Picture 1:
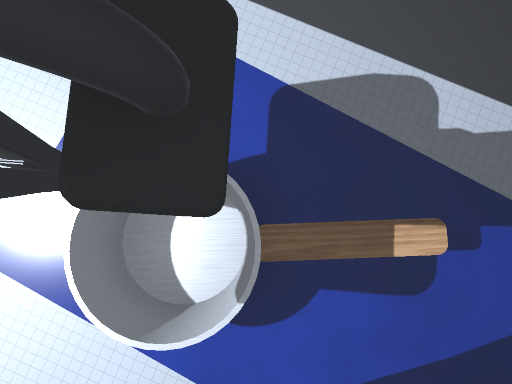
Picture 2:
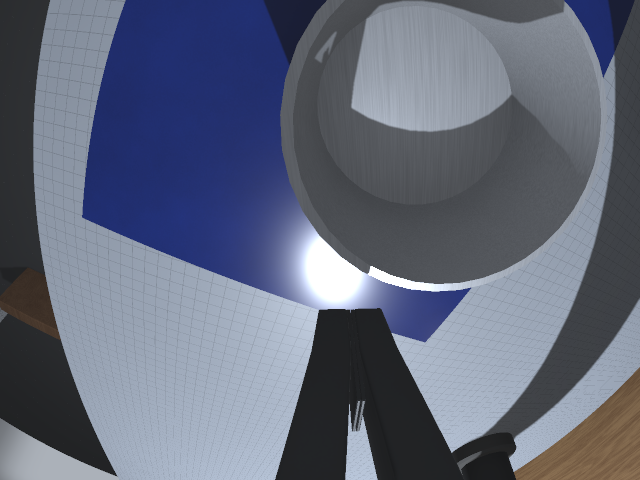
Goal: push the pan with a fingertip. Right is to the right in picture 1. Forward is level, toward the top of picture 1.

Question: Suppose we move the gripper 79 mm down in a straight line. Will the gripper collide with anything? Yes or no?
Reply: Yes
